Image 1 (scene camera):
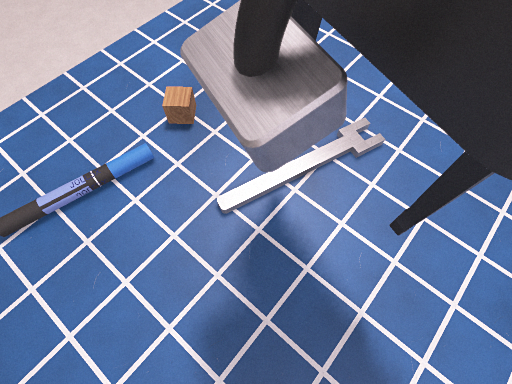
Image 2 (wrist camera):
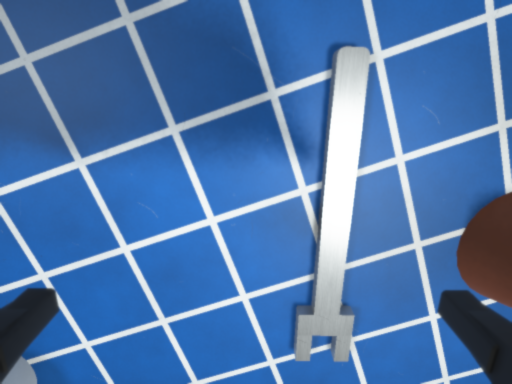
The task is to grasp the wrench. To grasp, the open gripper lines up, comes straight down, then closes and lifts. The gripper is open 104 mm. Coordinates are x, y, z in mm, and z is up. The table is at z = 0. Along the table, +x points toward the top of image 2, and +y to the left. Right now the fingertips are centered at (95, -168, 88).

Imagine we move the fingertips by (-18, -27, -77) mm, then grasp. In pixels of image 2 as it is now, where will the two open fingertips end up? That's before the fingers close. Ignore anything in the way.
(203, 235) and (402, 237)

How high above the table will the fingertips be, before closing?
11 mm

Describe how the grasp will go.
The fingers miss it, and close on air.

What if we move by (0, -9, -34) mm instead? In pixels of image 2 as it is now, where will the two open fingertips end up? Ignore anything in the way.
(136, 243) and (412, 245)

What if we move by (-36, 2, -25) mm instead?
(109, 338) and (380, 339)

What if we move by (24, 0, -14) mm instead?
(70, 200) and (426, 203)

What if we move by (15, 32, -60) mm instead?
(57, 183) and (296, 186)

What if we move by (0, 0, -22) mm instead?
(96, 258) and (402, 260)

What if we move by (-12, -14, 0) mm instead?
(117, 335) and (480, 336)

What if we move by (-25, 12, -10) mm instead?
(53, 347) and (372, 347)
